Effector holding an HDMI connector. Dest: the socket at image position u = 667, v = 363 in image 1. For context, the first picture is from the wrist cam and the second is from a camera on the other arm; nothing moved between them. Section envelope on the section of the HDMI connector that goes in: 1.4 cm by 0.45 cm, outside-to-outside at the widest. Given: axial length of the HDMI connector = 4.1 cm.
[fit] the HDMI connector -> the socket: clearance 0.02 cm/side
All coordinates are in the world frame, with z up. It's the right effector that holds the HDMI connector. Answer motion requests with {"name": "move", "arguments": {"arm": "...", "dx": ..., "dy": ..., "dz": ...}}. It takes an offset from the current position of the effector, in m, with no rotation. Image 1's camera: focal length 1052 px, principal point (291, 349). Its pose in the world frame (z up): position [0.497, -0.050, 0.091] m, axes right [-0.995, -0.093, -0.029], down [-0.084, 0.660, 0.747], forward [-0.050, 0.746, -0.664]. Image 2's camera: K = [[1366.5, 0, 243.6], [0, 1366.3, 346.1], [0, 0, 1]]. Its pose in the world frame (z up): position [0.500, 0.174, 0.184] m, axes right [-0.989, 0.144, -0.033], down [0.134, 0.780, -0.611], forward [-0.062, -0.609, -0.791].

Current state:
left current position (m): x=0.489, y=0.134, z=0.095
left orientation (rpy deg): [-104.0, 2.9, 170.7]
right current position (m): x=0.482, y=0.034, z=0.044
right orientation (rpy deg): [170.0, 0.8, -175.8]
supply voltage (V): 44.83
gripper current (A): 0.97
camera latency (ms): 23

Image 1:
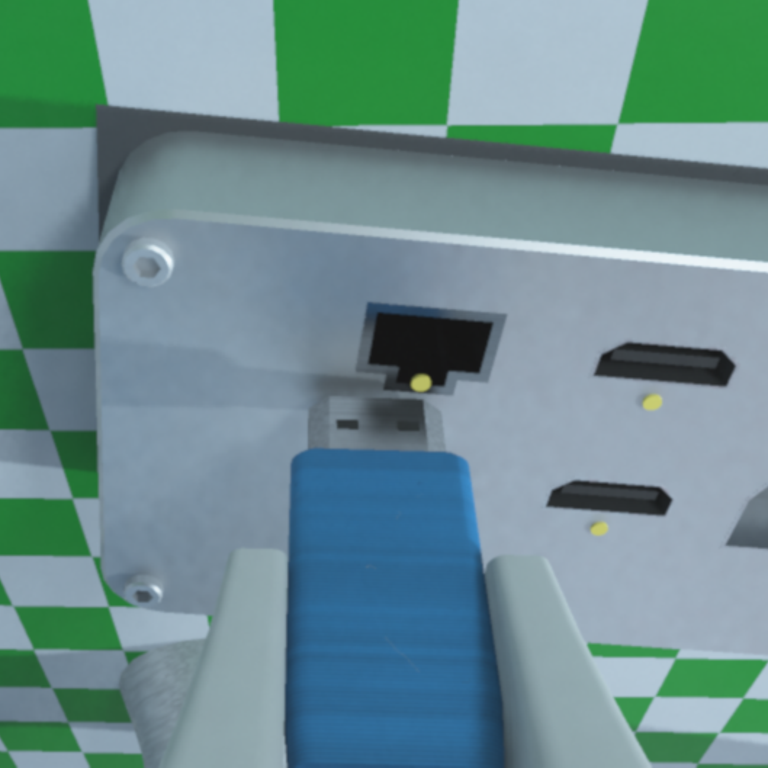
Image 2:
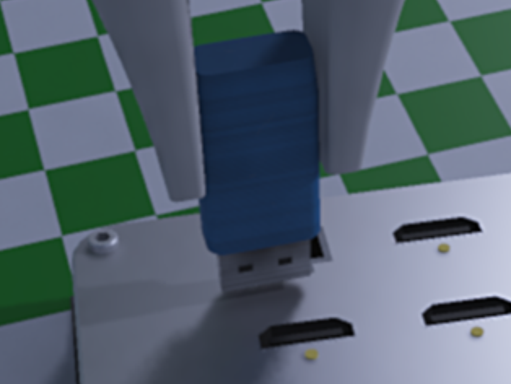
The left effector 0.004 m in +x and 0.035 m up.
{"name": "move", "arguments": {"arm": "left", "dx": 0.004, "dy": 0.000, "dz": 0.035}}
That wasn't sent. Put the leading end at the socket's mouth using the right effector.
{"name": "move", "arguments": {"arm": "right", "dx": -0.030, "dy": -0.008, "dz": -0.003}}
